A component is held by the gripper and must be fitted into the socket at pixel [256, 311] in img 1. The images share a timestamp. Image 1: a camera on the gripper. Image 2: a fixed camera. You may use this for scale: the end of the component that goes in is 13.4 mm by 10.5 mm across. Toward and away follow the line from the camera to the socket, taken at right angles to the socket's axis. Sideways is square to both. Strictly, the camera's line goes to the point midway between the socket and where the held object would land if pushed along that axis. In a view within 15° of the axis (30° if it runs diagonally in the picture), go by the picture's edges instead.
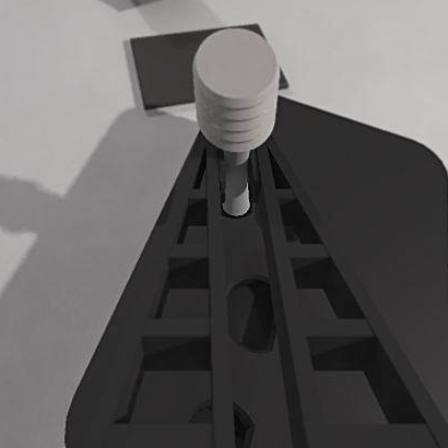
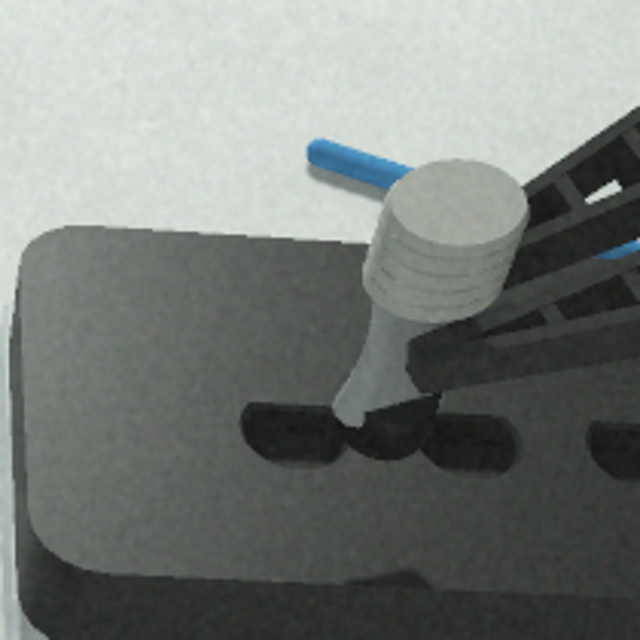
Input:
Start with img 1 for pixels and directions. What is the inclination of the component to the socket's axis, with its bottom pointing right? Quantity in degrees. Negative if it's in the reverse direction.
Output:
7
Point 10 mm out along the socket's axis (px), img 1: [263, 297]
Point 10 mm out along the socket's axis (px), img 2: [484, 391]
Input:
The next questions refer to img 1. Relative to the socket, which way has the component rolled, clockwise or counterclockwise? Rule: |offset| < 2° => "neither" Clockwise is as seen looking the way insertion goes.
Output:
Counterclockwise
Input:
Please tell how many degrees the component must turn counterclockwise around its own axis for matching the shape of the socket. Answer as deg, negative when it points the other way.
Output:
-22
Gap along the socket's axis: 14.7 mm
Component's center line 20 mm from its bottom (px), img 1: [234, 145]
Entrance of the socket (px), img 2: [468, 439]
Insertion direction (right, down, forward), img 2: [-0.12, 0.63, 0.77]
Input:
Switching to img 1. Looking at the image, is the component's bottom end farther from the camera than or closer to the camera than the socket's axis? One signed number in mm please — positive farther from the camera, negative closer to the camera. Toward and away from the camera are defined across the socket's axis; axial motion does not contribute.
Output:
17.9
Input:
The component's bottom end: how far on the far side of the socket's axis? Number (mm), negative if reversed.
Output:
17.9
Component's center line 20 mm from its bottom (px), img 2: [413, 332]
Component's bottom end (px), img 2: [380, 425]
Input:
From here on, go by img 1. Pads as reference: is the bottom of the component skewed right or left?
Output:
Right
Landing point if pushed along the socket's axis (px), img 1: [227, 220]
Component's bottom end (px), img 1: [234, 194]
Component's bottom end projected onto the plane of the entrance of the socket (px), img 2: [360, 497]
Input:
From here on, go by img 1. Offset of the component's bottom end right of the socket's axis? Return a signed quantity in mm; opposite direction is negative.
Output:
-14.0
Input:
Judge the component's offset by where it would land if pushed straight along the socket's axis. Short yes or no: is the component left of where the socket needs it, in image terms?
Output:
Yes
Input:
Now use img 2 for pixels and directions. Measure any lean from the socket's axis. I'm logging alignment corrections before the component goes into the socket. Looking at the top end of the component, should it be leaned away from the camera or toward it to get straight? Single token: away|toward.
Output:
away
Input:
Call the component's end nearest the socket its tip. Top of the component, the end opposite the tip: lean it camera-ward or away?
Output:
Away
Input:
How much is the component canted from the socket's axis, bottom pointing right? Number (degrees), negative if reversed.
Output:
-2
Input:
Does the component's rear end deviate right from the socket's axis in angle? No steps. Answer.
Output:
Yes
